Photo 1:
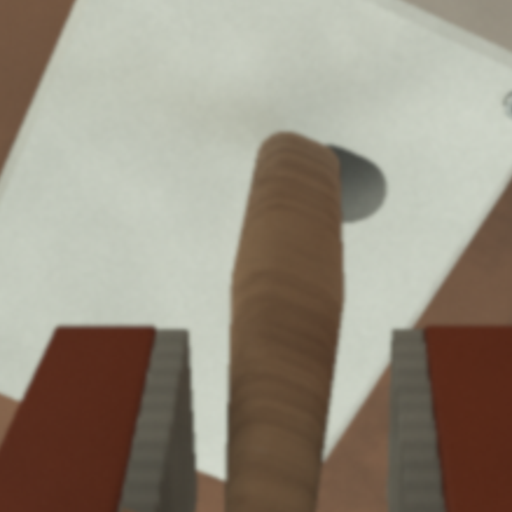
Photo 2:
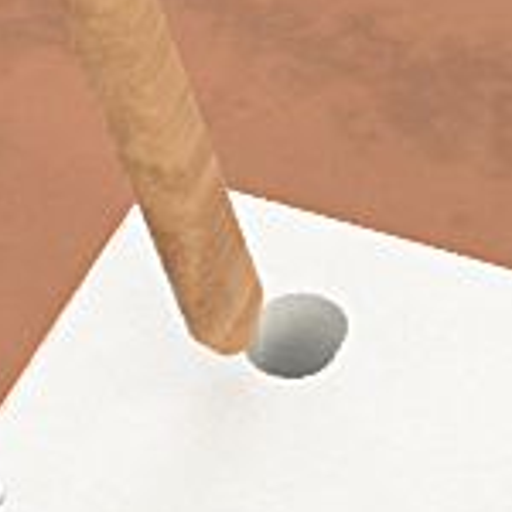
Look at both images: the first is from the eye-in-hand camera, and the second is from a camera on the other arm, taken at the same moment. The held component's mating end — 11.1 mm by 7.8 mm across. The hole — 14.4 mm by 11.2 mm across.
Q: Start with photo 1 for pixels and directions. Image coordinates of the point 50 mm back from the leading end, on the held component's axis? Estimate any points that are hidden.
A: (286, 309)
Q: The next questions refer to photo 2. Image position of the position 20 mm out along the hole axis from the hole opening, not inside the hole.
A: (298, 210)
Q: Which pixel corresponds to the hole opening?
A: (296, 335)
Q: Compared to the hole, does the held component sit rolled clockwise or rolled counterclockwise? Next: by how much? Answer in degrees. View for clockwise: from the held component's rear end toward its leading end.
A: counterclockwise, 3°
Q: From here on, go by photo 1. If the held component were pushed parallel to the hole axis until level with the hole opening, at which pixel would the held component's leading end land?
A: (301, 136)
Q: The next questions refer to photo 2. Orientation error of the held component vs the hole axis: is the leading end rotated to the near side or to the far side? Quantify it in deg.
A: near side, 1°
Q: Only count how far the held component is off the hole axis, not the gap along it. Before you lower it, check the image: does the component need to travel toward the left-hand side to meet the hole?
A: No
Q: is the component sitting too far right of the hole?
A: no
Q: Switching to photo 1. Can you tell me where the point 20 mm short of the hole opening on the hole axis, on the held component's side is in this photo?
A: (331, 271)
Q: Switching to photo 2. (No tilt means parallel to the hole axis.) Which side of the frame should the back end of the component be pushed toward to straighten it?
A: Right
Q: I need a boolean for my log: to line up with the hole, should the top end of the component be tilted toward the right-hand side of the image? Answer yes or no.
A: yes
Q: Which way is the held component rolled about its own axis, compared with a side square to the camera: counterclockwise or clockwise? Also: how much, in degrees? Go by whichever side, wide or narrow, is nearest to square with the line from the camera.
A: clockwise, 35°
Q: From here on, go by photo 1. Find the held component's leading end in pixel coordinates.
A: (298, 157)
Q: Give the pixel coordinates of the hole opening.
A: (336, 183)
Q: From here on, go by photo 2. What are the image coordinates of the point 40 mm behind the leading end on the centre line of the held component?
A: (133, 69)
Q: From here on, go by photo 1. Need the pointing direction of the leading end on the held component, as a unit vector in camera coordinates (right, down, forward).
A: [0.00, -0.20, 0.98]
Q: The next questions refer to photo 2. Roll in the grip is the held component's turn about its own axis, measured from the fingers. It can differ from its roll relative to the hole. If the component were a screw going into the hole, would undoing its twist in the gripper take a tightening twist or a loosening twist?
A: It would take a loosening twist of 23 degrees.
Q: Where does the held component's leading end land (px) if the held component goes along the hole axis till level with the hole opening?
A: (235, 367)
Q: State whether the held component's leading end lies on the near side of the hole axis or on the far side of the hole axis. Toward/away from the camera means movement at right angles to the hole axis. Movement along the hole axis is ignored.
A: near side
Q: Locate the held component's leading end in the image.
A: (235, 335)
